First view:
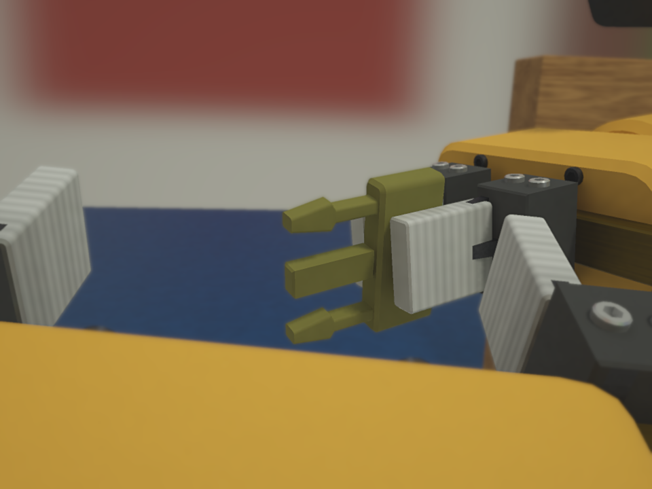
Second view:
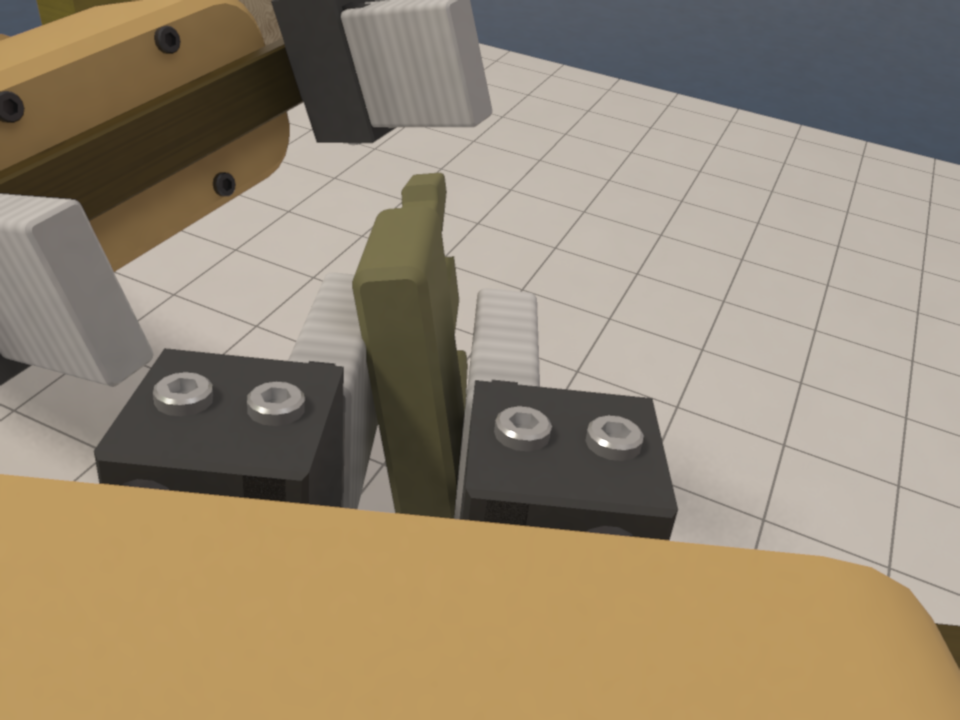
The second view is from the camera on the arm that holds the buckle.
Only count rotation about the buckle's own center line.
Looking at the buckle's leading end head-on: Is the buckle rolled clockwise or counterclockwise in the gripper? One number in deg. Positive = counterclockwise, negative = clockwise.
-11
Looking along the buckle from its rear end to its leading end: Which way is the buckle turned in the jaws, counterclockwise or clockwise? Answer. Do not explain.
Counterclockwise
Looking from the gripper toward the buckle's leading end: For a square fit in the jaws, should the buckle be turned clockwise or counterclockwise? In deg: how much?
Clockwise, 11°
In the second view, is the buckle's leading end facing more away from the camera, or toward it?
Away
